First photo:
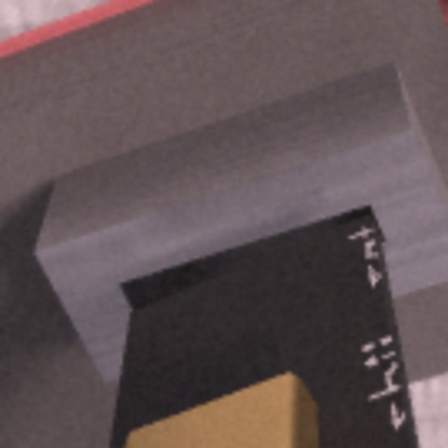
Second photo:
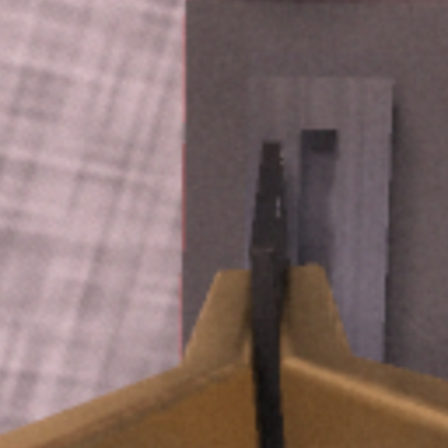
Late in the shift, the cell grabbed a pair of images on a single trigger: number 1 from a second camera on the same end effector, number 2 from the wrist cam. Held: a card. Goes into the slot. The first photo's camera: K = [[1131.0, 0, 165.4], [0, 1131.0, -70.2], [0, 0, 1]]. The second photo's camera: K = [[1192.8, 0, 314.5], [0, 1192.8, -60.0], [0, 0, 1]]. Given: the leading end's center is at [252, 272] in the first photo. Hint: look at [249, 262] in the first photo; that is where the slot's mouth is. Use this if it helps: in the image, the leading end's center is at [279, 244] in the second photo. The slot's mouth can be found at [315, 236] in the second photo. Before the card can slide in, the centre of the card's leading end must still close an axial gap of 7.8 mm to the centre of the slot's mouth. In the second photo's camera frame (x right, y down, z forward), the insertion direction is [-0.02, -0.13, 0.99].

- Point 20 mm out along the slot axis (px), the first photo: [248, 415]
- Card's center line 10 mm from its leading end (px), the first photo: [252, 347]
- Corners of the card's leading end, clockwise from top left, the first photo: [130, 310], [369, 212], [379, 231], [141, 328]
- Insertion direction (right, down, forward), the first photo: [0.07, -0.34, 0.94]
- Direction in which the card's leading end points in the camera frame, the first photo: [0.07, -0.33, 0.94]
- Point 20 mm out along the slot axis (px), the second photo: [319, 309]
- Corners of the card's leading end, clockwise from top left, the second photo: [262, 141], [281, 140], [295, 344], [277, 346]
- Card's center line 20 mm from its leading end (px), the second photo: [274, 322]
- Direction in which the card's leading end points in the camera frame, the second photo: [-0.01, -0.12, 0.99]
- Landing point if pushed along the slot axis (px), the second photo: [280, 219]
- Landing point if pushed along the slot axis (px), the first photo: [252, 221]
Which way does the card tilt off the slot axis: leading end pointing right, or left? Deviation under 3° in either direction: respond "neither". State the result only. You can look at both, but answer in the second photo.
neither
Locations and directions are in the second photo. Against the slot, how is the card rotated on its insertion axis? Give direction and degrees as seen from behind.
Anticlockwise 5°
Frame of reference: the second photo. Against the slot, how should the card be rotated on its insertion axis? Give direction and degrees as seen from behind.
Clockwise 5°
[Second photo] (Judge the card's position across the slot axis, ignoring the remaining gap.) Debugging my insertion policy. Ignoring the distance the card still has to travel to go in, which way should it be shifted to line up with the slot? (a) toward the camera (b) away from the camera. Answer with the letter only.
b
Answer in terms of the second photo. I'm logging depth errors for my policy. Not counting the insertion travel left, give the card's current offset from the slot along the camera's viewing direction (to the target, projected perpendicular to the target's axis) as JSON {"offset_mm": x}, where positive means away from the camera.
{"offset_mm": -2.2}
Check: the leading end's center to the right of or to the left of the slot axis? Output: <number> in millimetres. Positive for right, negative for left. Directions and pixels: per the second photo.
-4.2
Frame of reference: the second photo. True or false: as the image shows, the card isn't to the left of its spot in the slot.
False
